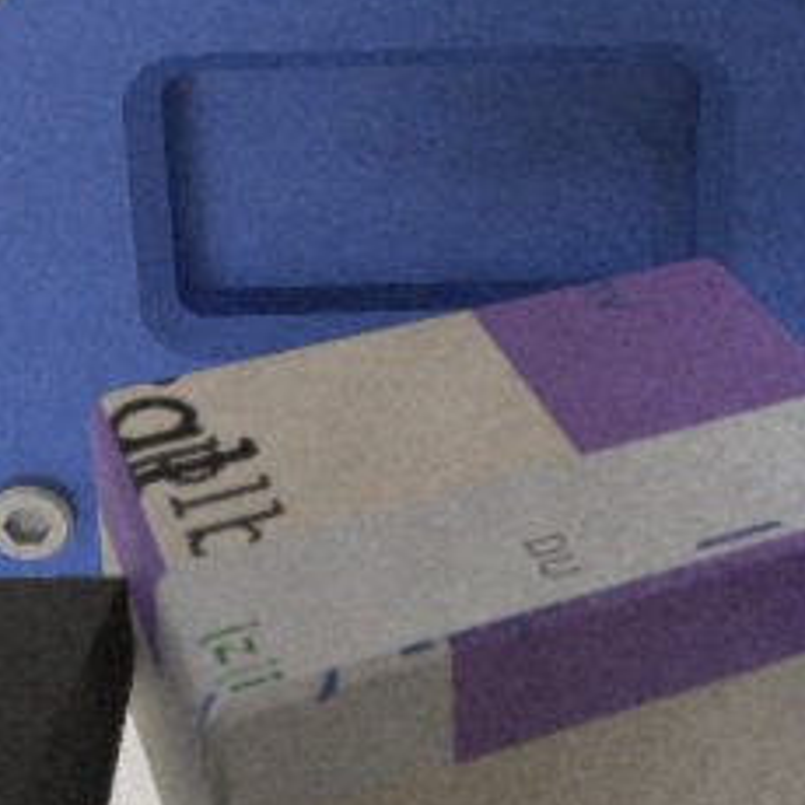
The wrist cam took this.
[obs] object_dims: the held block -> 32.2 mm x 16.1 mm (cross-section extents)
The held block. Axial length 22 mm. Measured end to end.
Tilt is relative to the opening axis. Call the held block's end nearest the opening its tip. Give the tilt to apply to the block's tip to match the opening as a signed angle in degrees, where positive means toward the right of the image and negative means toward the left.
+21.1°
